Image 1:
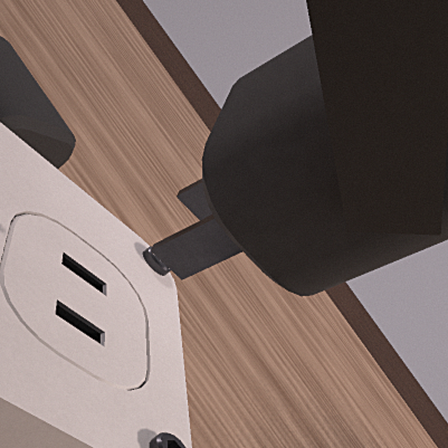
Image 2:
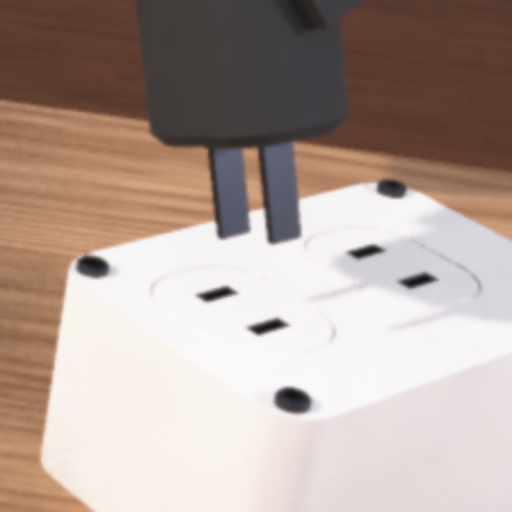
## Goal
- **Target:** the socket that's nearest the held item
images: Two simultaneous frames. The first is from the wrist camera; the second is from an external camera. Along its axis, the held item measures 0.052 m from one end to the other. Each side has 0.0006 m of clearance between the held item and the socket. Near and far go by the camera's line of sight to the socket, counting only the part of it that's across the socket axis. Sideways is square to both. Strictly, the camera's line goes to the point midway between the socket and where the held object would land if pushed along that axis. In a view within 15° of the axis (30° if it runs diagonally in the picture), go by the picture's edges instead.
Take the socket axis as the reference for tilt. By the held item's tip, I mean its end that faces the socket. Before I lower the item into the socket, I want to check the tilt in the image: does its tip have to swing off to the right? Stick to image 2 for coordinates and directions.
No
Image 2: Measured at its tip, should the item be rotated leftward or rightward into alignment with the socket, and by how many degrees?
Leftward, 17°
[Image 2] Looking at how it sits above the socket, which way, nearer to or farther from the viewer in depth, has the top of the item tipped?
Away from the viewer
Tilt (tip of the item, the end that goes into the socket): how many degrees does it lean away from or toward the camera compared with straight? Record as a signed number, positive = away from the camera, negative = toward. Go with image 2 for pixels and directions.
-14°
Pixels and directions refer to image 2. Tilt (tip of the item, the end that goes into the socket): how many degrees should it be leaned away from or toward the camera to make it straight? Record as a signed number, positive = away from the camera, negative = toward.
14°
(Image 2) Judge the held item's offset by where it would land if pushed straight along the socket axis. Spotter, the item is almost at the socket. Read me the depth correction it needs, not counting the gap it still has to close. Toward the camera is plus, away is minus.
-4.4 mm
